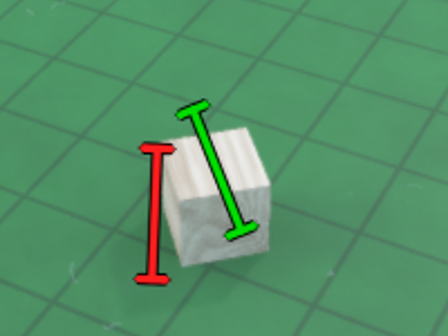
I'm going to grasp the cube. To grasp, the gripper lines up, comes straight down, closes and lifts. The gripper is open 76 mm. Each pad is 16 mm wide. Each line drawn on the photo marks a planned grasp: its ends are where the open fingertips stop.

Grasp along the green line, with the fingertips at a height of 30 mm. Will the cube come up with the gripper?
Yes
